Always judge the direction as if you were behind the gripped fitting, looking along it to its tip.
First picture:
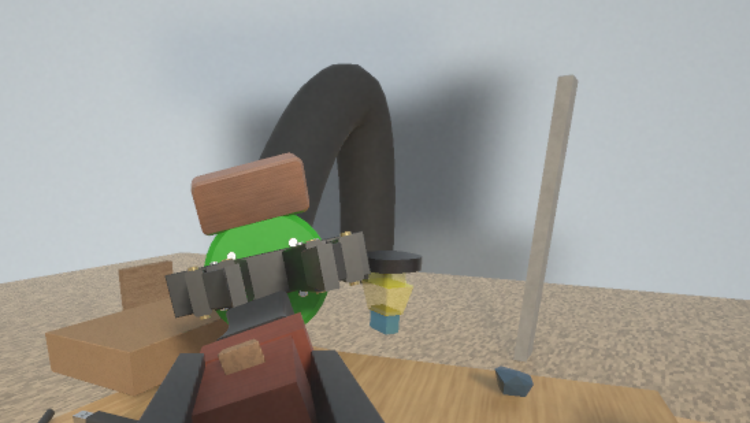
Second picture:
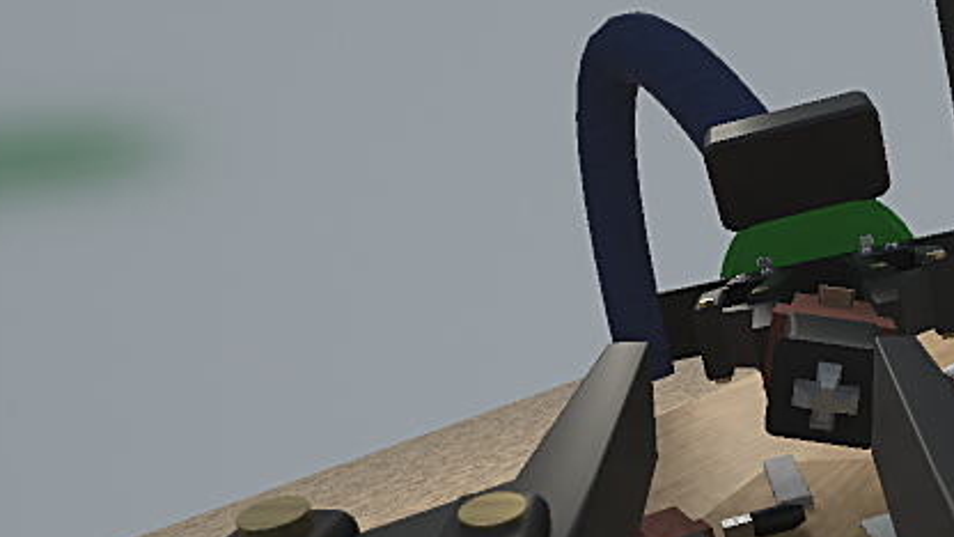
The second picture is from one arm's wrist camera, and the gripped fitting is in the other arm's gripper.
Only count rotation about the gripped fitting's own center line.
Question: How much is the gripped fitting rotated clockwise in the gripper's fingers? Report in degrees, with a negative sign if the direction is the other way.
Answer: -19.1

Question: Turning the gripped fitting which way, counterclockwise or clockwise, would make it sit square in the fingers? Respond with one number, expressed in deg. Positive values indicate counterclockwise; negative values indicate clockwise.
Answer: -19.1
